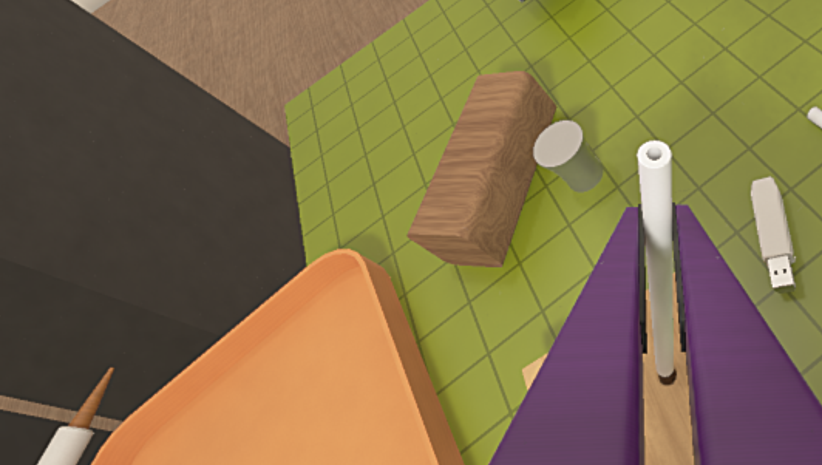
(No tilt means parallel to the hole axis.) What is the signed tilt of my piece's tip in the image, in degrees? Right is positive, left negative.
-20°
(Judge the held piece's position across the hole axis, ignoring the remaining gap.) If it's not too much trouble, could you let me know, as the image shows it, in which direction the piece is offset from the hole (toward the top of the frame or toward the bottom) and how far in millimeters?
Toward the top of the frame, 2.3 mm
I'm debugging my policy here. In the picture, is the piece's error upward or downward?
Upward
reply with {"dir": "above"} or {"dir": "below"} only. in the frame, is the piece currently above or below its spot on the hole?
{"dir": "above"}
